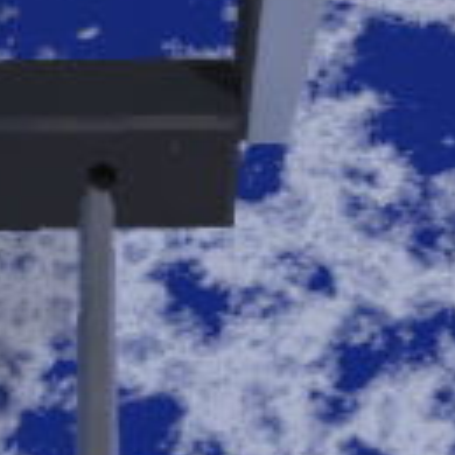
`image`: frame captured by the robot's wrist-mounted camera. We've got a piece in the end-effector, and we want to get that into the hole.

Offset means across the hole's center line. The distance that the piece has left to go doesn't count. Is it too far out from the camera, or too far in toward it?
Too far in toward the camera, 6.9 mm.
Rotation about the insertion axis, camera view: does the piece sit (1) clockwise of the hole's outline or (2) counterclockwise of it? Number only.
2
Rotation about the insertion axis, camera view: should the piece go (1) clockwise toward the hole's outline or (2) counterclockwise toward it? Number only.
1
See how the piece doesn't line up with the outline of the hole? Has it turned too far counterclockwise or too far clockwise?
counterclockwise
